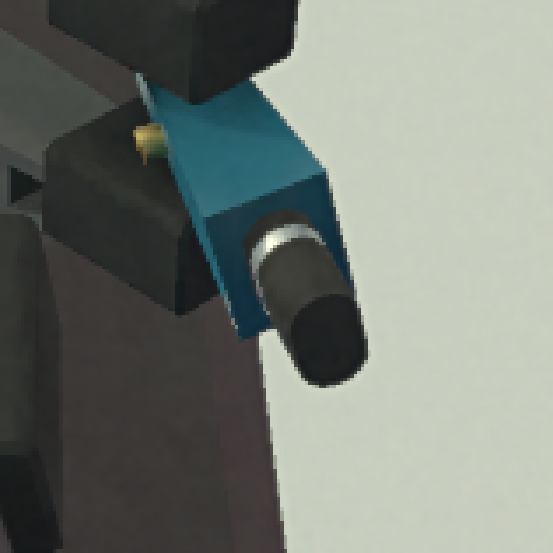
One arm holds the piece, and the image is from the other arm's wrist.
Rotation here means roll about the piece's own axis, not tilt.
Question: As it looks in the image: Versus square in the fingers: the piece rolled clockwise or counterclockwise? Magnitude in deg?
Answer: 17° counterclockwise
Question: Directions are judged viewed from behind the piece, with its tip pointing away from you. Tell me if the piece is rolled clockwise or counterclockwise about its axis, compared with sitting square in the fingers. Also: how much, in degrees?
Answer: 17° clockwise
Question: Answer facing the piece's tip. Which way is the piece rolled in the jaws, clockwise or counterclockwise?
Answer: Counterclockwise
